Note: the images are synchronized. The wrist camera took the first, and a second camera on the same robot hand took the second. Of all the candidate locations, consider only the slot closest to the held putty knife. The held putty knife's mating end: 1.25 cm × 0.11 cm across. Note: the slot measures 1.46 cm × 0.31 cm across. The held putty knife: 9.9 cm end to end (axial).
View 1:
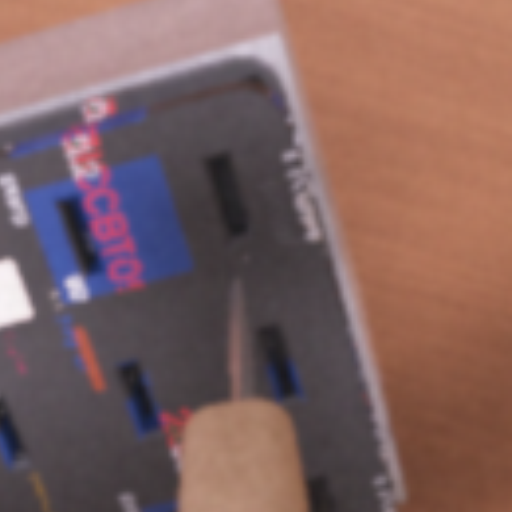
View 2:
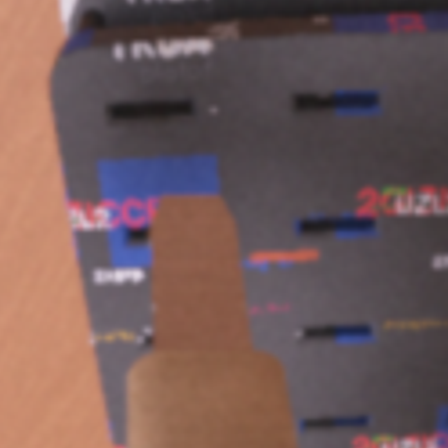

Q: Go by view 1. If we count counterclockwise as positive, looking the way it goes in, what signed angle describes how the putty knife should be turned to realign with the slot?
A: 6°

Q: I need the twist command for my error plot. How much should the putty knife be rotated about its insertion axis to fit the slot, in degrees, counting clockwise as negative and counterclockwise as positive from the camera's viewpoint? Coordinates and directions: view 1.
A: 6°

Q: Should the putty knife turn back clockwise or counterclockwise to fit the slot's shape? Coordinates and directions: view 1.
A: counterclockwise

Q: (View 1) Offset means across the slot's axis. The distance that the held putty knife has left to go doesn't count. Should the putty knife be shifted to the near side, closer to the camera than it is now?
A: Yes

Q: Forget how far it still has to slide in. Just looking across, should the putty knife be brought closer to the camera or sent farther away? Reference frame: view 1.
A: closer

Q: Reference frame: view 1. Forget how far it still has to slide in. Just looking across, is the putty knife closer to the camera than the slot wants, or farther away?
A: farther away

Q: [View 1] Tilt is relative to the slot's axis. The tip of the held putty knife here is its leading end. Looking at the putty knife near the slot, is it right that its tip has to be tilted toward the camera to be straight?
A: No

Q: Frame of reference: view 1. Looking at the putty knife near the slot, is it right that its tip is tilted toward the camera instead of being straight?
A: Yes

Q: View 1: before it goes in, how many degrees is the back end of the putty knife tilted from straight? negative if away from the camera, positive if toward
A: -4°

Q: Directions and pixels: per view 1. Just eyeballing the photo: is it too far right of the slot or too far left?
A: It's too far right.
